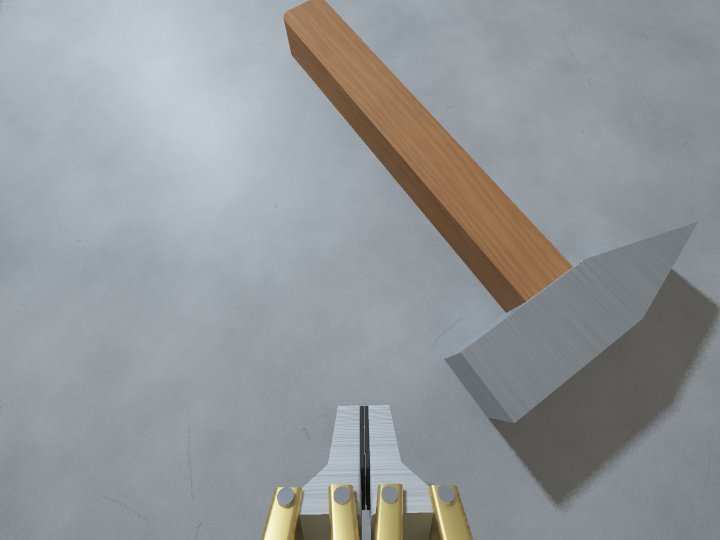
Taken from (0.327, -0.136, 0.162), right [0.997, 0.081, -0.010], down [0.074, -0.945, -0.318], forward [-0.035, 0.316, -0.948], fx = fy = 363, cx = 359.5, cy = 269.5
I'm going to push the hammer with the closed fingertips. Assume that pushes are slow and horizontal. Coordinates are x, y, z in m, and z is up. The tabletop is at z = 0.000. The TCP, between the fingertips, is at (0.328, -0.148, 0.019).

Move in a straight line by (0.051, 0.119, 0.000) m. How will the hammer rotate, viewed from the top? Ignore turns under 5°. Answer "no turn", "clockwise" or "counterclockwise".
clockwise

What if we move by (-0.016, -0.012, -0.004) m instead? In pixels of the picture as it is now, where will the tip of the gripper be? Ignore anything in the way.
(318, 457)
